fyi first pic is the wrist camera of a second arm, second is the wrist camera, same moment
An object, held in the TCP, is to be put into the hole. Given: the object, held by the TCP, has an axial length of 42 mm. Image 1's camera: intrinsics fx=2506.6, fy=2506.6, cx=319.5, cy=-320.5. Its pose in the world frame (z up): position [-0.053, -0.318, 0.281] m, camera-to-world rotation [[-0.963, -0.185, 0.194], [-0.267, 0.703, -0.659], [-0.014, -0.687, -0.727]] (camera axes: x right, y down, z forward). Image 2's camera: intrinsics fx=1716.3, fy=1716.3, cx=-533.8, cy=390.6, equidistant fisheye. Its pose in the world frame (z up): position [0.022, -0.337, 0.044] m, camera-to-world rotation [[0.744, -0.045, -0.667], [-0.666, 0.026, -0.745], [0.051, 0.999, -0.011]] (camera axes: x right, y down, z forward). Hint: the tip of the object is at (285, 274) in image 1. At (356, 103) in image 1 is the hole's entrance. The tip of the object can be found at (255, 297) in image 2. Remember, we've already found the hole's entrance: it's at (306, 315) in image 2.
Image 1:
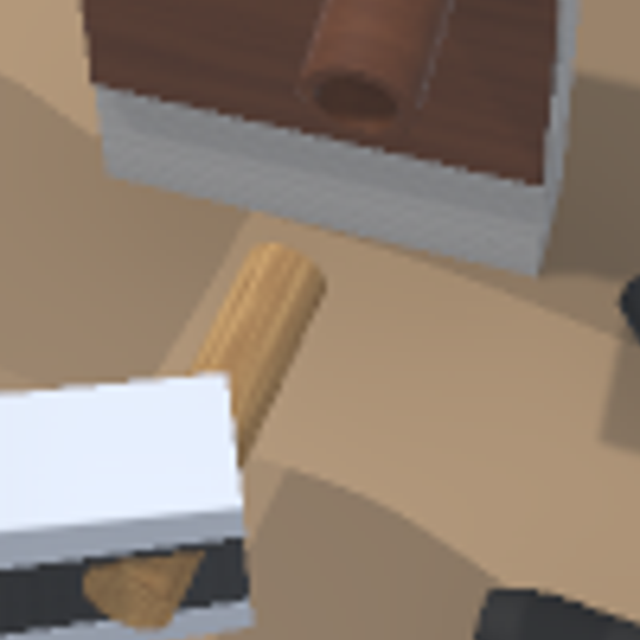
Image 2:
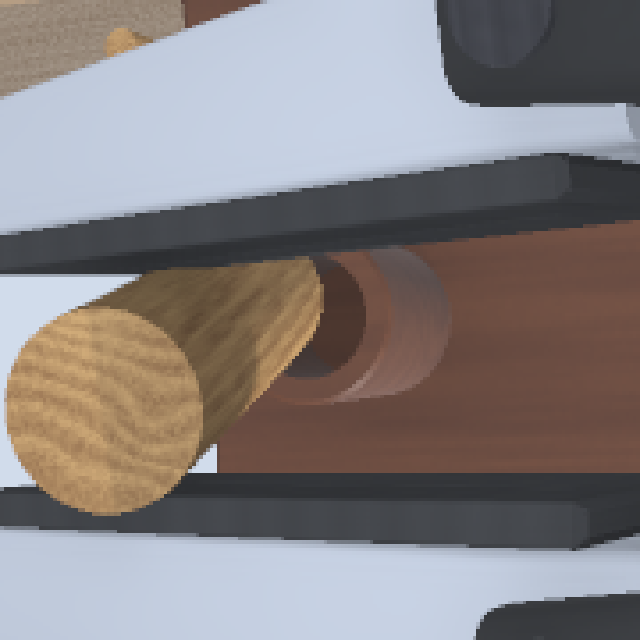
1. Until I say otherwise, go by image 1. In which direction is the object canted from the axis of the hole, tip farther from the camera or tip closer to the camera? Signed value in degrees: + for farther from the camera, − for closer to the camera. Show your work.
If it were straight, the object would be seen about 62° from end-on
It's seen about 54° from end-on
Its back end leans 62 - 54 = 8° closer to the camera, so its tip points farther from the camera
=> 8
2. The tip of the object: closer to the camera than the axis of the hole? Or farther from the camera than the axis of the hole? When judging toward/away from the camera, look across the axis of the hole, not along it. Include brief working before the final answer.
Image 1: tip at (285, 274), hole at (356, 103)
Image 2: tip at (255, 297), hole at (306, 315)
Let g be the gap along the axis, d the offset away from image 1's camera, and s the offset to the right in image 1
s ≈ -1.8 mm
In image 1 it looks 19.7 mm out along the axis: 0.84 g + 0.54 d = 19.7
In image 2 it looks -1.0 mm across the axis (down is positive): -1.0 d - 0.06 s = -1.0
Solving: g = 22.7 mm, d = 1.1 mm
=> Farther
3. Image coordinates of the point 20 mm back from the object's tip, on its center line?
(214, 420)
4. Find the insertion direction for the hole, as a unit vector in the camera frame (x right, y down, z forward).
[0.27, -0.70, 0.66]
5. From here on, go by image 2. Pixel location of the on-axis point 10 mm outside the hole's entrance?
(275, 313)
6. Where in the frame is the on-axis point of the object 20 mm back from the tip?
(197, 341)
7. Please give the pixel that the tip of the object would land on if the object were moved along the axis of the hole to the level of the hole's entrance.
(329, 304)
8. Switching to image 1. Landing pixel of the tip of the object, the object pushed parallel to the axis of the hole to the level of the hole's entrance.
(340, 103)
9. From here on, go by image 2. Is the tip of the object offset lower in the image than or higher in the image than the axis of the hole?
Higher
